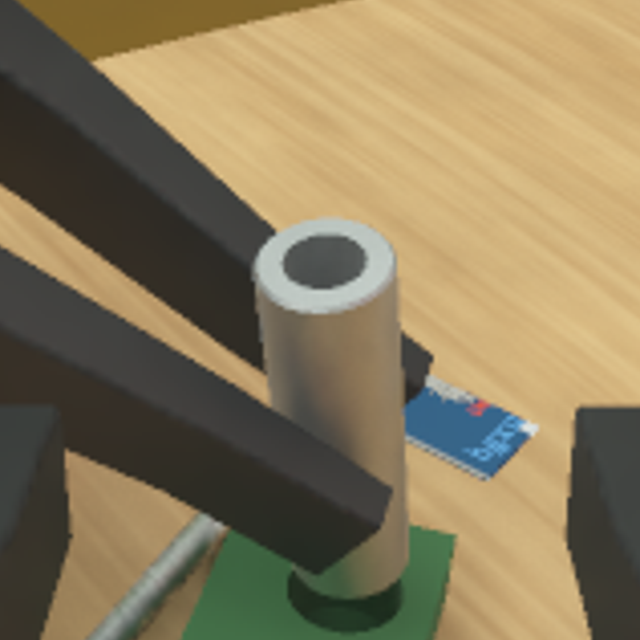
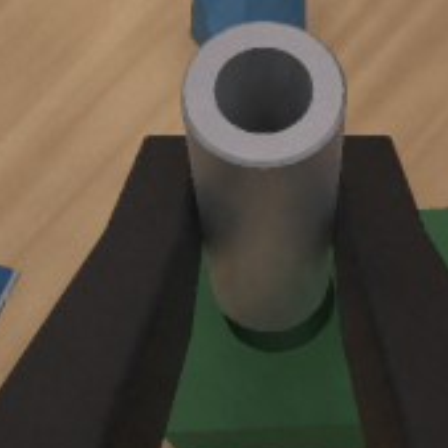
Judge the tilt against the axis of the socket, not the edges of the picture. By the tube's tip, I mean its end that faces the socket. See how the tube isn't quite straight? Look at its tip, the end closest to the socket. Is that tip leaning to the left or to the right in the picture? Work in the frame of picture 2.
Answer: Left
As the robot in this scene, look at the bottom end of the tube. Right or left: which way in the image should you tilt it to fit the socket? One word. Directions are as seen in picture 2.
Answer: right
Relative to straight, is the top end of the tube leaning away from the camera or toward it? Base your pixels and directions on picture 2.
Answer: It leans 8 degrees toward the camera.
